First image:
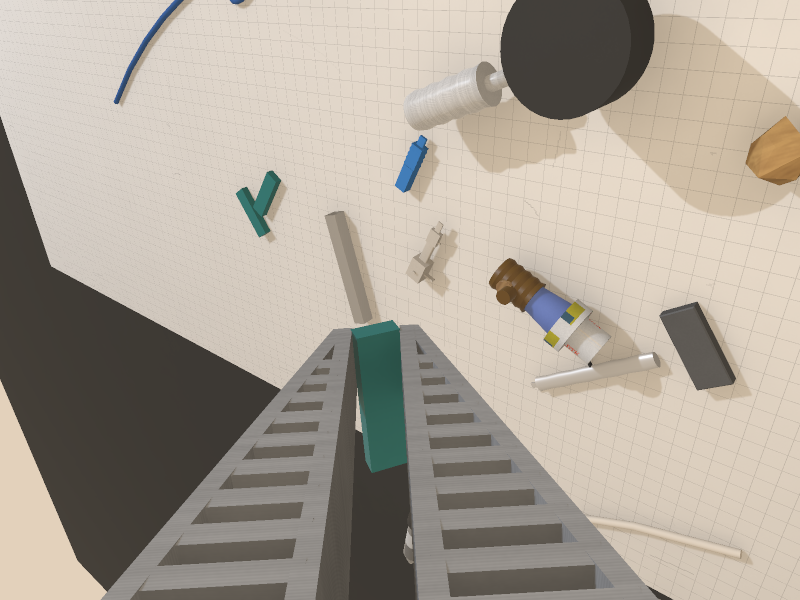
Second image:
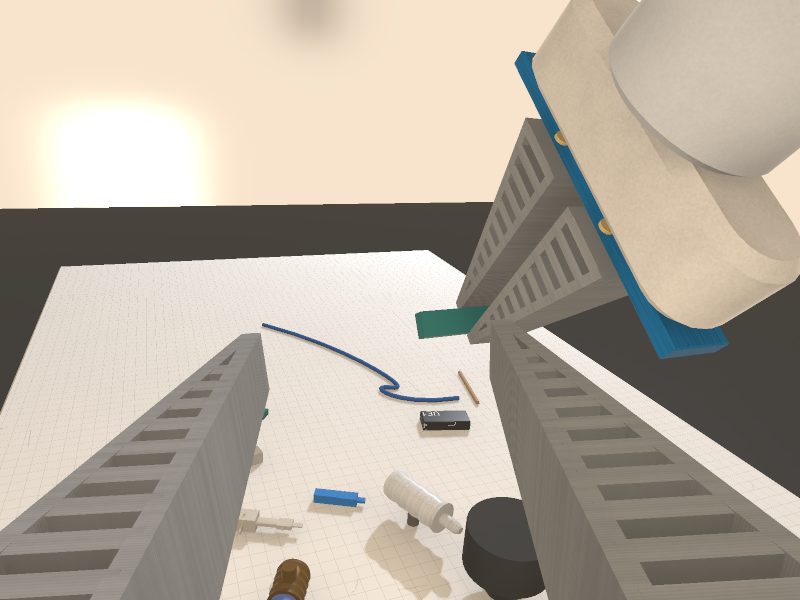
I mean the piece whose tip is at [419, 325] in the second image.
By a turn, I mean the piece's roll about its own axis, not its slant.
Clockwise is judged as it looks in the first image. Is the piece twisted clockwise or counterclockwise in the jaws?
Counterclockwise
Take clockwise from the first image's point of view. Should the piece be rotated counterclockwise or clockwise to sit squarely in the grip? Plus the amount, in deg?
Clockwise, 18.2°
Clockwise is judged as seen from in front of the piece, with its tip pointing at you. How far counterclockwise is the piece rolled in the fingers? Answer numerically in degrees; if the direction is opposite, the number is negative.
-18.2
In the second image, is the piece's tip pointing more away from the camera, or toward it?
Toward
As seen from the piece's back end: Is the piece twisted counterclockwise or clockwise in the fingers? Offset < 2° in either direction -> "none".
Counterclockwise
